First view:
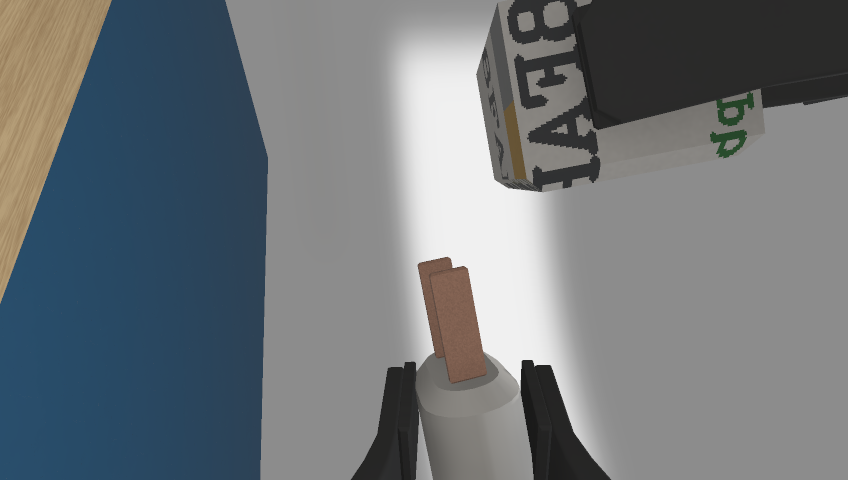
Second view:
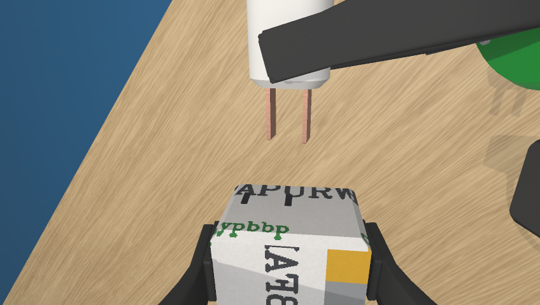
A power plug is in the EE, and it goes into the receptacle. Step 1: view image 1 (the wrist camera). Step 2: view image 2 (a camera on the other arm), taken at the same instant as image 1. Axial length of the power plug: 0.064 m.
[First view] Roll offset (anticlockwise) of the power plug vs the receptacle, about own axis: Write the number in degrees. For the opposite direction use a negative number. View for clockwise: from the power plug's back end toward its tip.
-12
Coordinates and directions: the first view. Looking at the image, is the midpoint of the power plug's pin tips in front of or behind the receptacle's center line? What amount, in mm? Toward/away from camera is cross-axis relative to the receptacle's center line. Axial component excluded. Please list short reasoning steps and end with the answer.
The first view: tip at x=440, y=264, receptacle at x=563, y=179
The second view: tip at x=288, y=139, receptacle at x=267, y=198
Let g be the gap along the axis, d the offset away from the first view's camera, and s the offset to the right in the first view
s ≈ -23.7 mm
In the first view it looks 10.7 mm out along the axis: 1.0 g - 0.04 d - 0.01 s = 10.7
In the second view it looks 8.1 mm across the axis (right is positive): -1.0 d - 0.04 s = 8.1
Solving: g = 10.2 mm, d = -7.2 mm
Answer: 7.2 mm in front
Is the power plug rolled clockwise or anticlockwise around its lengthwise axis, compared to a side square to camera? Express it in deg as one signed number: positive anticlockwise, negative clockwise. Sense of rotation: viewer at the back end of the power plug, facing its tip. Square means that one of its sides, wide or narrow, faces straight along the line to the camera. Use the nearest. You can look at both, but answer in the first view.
-9
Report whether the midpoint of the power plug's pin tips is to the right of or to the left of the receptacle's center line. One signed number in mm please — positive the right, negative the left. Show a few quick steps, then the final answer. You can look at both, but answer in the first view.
Tip at x=440, y=264, receptacle at x=563, y=179
Gap along the axis ≈ 10.3 mm
Pushed straight in, it lands at x=429, y=206
Its miss has a component of 136.4 px to the left
Scale that way ≈ 5.76 px/mm
Offset = 136.4 / 5.76 = 23.7 mm
Answer: -23.7
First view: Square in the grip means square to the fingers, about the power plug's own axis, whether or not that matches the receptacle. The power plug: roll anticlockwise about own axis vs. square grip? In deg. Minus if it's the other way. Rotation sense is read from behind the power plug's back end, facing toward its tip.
-12
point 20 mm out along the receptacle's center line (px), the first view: x=580, y=287
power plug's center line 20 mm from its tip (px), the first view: x=460, y=372
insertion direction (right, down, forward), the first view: [-0.19, -0.98, -0.11]
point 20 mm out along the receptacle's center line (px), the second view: x=265, y=134
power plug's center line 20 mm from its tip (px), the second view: x=288, y=82
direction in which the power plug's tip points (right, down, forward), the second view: [0.02, 0.93, 0.37]
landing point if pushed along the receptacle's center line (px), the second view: x=288, y=165
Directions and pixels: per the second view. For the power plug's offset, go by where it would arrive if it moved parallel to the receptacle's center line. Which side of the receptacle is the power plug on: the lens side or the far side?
the far side
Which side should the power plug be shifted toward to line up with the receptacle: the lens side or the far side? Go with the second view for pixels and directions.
the lens side
